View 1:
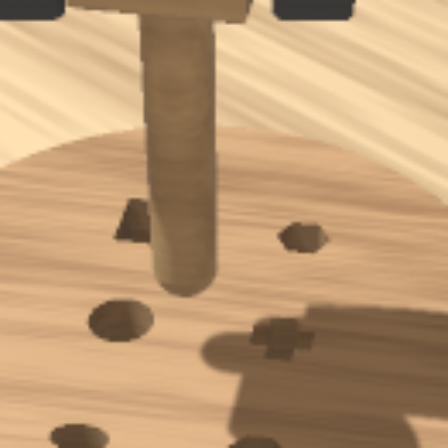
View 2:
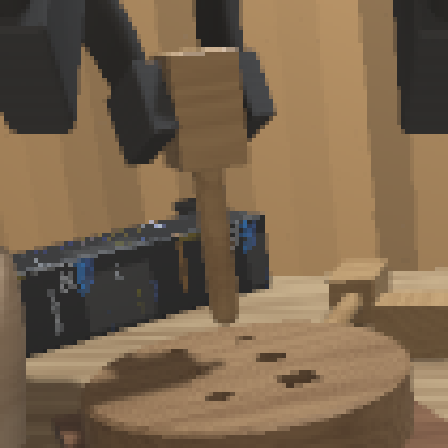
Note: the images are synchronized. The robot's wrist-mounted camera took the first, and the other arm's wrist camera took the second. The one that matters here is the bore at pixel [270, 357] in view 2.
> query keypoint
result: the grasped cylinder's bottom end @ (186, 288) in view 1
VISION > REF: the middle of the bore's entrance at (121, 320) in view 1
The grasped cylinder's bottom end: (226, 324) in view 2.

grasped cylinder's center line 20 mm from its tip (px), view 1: (180, 143)
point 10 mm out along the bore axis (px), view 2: (265, 318)
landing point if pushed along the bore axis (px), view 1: (188, 349)
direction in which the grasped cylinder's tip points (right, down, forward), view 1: [-0.04, 0.76, 0.65]
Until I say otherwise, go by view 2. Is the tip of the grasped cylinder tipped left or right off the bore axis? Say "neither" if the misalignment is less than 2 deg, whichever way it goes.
neither
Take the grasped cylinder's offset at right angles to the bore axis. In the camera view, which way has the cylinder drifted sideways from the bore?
To the left
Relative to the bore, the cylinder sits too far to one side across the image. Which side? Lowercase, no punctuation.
left
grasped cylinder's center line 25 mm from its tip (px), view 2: (214, 224)
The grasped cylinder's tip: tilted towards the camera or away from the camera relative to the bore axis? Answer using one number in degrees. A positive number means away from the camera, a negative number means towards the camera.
-0.3
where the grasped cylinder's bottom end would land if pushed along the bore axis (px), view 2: (231, 360)
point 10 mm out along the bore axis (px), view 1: (116, 255)
